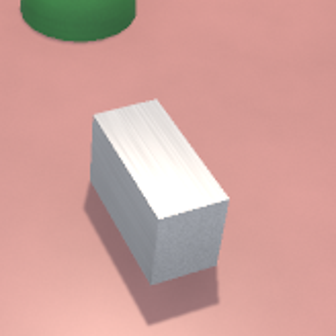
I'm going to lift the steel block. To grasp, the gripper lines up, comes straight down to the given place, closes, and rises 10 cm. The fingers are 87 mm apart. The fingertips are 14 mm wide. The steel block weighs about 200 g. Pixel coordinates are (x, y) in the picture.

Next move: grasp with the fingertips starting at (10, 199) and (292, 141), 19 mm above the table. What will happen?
It's held firmly, and lifts cleanly.
